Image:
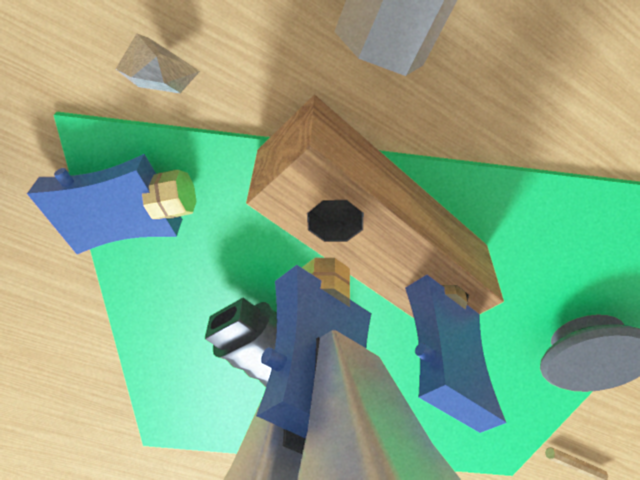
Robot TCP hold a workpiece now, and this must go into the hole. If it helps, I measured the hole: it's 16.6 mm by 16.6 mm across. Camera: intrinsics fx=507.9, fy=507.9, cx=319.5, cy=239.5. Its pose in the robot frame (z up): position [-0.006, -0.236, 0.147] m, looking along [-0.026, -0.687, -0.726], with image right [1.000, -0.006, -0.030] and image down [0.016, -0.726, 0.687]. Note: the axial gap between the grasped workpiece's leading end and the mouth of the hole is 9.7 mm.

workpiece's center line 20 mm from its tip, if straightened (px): (324, 325)
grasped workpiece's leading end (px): (325, 273)

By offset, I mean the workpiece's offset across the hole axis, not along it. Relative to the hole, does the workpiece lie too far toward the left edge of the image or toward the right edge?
It lies too far toward the left edge.

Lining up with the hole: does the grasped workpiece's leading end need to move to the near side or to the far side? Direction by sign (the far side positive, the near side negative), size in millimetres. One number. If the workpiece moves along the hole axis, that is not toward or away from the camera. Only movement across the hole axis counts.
-13.0

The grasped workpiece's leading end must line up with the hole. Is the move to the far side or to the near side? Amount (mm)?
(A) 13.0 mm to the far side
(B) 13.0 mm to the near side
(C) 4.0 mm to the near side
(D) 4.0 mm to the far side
B

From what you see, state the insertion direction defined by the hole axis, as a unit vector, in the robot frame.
[0.00, 0.00, -1.00]

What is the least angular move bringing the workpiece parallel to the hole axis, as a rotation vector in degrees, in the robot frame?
[0, 1, 0]
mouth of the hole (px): (335, 221)
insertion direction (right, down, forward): [0.03, -0.69, 0.73]

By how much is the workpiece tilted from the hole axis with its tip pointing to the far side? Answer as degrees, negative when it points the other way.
0

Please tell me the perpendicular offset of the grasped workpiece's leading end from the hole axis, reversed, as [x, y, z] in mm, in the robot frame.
[2.7, 13.0, 0.0]

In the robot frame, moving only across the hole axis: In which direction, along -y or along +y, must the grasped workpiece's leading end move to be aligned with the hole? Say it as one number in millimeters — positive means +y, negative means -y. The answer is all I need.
13.0

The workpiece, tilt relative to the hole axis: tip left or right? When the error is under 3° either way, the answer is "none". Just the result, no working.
none
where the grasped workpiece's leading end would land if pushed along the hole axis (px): (326, 251)
